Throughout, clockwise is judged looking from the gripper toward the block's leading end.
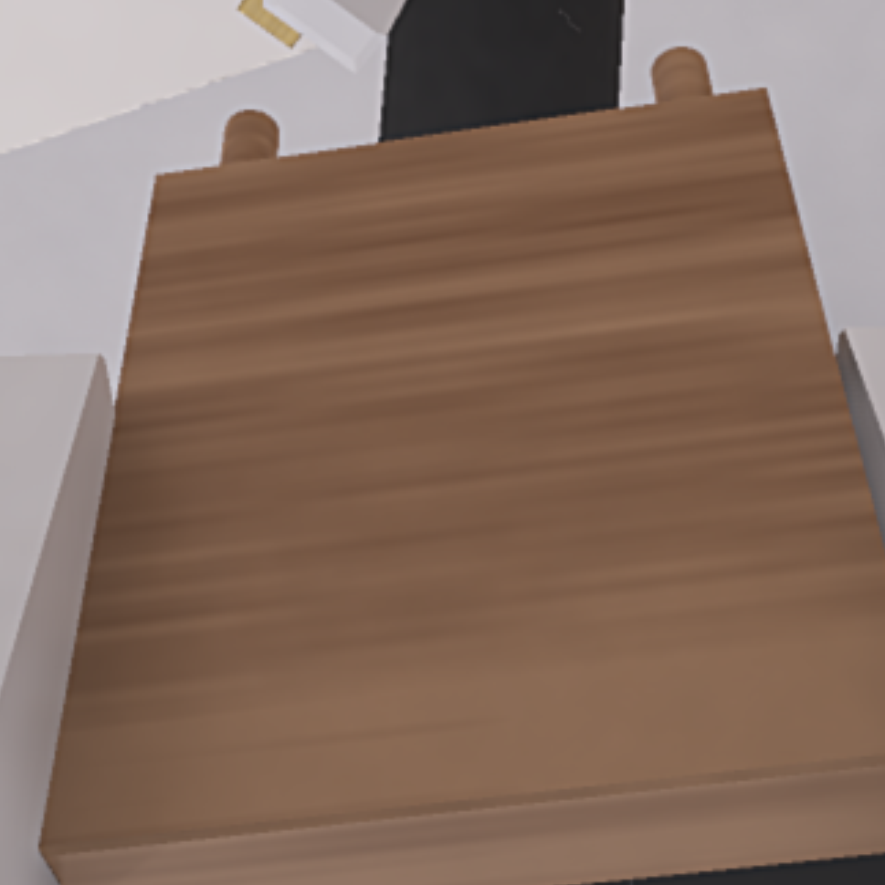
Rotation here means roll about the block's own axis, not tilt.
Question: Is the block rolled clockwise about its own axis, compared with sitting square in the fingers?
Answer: no

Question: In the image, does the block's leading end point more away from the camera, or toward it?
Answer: away
